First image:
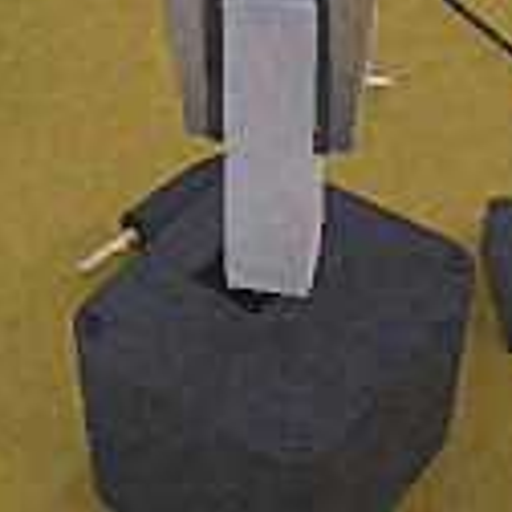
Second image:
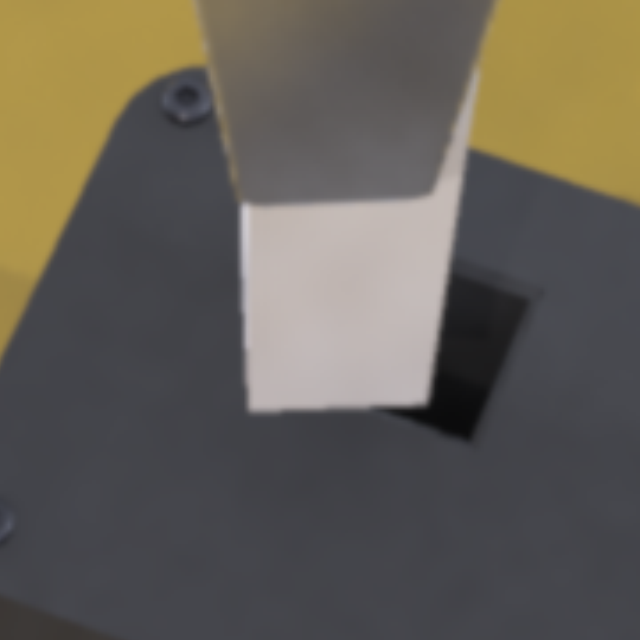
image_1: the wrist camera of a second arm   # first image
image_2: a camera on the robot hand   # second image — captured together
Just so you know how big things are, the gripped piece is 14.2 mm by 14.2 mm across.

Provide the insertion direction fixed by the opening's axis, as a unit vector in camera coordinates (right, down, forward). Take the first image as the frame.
[0.03, 0.82, 0.58]
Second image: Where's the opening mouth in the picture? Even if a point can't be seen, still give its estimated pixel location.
x=420, y=336
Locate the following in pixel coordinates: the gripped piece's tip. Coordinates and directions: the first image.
x=274, y=265
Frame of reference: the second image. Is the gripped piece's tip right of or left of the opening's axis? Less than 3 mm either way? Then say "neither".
left
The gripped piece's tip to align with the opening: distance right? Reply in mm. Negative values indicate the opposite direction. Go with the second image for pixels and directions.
+7.4
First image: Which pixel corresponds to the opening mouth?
x=248, y=269
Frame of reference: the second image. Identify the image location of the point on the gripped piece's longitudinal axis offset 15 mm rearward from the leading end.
x=340, y=218
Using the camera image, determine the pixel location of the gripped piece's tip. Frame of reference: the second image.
x=332, y=334
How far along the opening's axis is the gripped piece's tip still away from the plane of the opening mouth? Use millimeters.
11.0 mm
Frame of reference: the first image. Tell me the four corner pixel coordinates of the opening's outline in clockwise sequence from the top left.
x=191, y=276, x=239, y=230, x=304, y=263, x=257, y=311
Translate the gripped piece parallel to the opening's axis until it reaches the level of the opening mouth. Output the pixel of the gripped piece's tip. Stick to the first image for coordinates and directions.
x=273, y=307
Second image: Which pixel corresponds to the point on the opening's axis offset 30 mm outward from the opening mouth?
x=452, y=102
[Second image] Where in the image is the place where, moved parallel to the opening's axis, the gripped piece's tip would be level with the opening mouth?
x=328, y=406
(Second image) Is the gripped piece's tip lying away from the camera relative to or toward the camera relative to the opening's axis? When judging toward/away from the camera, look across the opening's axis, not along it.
toward
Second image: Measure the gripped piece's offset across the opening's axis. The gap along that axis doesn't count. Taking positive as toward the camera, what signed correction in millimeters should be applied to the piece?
-7.7 mm
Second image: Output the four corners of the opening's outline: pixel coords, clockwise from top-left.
x=371, y=237, x=532, y=293, x=471, y=437, x=308, y=379
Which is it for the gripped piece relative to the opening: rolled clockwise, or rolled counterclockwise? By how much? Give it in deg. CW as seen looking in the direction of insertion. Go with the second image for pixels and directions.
counterclockwise, 24°
